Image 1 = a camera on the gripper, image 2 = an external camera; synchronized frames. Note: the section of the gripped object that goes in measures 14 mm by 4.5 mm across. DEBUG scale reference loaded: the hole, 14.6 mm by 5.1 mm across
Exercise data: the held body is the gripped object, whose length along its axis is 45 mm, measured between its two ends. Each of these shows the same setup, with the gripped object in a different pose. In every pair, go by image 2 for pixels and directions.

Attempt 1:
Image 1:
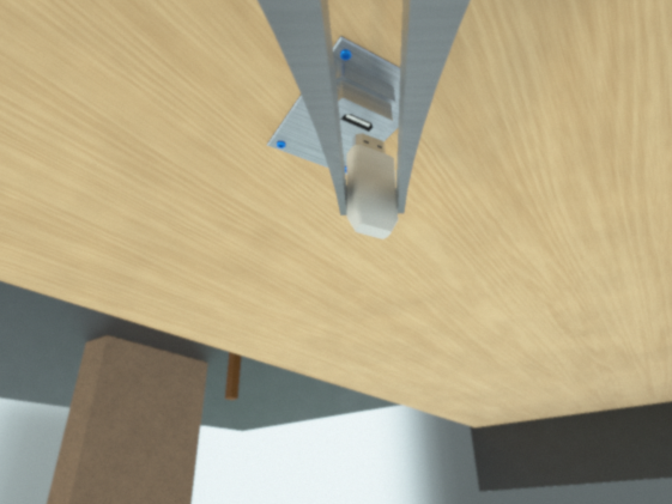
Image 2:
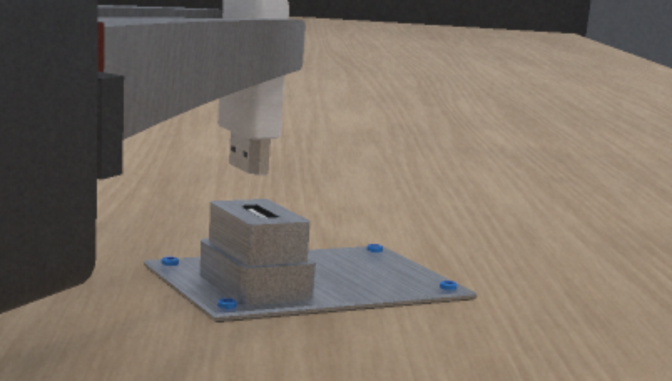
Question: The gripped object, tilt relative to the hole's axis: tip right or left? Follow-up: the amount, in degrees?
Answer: left, 1 deg
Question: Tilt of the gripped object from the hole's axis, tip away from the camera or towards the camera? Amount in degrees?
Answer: away, 2 deg
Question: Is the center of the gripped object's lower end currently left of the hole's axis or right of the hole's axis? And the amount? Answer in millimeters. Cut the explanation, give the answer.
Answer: left, 3.6 mm
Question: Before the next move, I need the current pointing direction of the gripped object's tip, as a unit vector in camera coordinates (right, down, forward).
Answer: [-0.07, 0.92, 0.39]

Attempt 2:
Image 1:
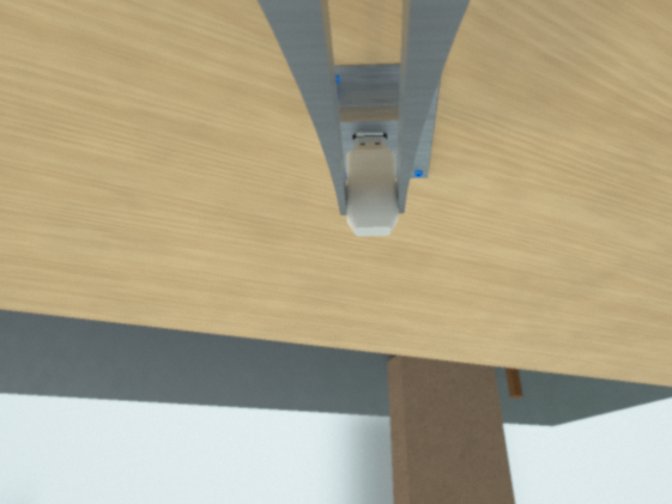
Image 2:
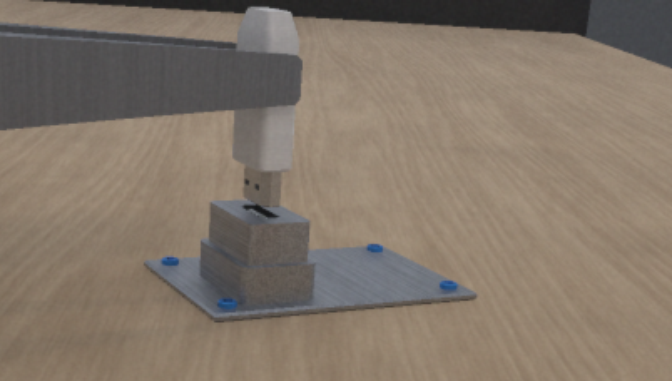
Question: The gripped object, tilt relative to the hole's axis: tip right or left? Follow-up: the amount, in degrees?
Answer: 0 deg
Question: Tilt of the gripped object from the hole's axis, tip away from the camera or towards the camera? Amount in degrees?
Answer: 0 deg
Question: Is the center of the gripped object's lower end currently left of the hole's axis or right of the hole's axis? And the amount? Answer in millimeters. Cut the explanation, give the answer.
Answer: 0.0 mm
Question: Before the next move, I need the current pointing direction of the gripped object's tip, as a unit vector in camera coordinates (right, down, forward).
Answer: [-0.06, 0.93, 0.37]

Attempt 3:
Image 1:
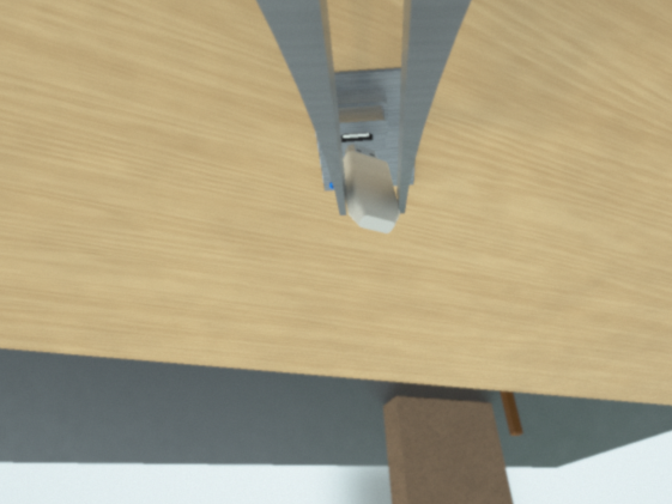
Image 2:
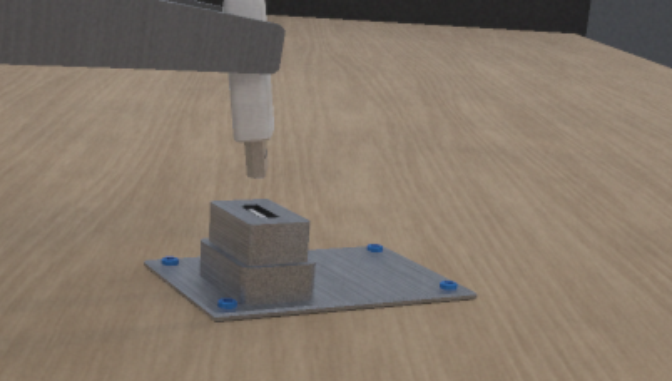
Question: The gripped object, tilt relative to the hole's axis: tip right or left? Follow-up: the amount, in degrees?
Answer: right, 7 deg
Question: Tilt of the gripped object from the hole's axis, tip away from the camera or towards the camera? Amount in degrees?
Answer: 0 deg
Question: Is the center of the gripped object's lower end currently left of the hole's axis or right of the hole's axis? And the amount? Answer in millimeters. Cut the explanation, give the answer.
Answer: left, 0.8 mm
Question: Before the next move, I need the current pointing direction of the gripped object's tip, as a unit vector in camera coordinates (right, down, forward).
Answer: [0.07, 0.93, 0.36]
